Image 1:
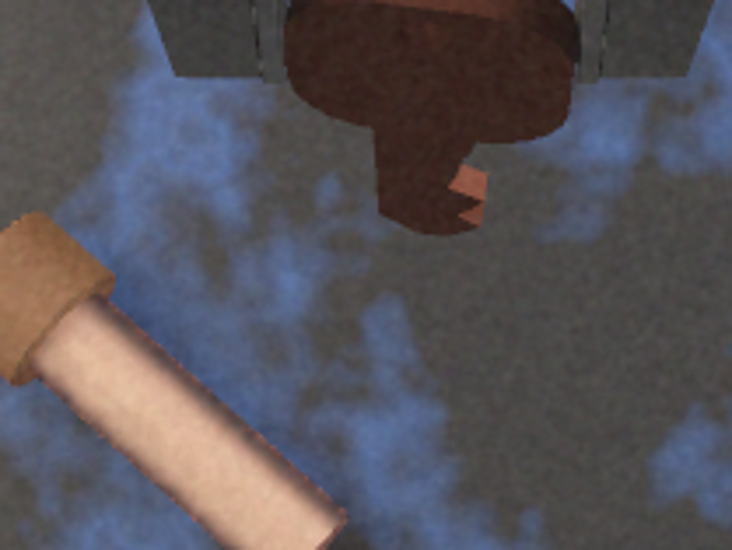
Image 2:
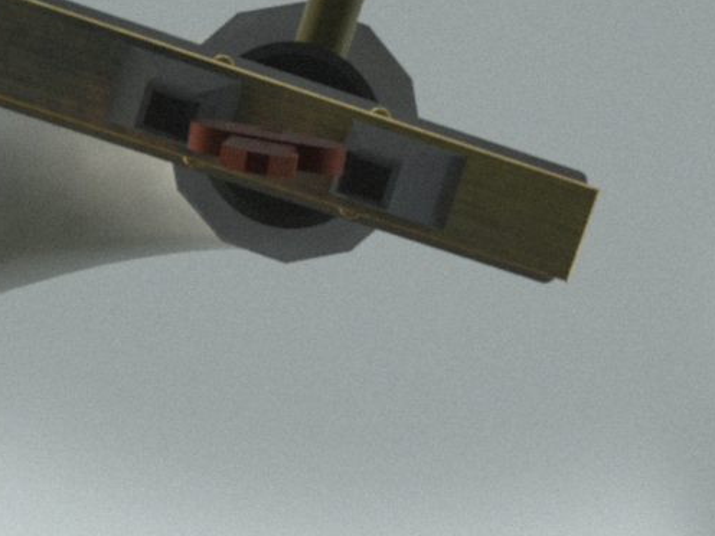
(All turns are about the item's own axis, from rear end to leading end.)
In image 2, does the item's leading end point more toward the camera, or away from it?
Toward
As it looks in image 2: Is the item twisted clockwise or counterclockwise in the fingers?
Counterclockwise
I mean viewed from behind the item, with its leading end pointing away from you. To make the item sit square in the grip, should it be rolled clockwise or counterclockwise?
Counterclockwise
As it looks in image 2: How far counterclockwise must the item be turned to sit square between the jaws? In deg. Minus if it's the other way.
-8
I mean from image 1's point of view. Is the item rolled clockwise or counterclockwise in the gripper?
Clockwise
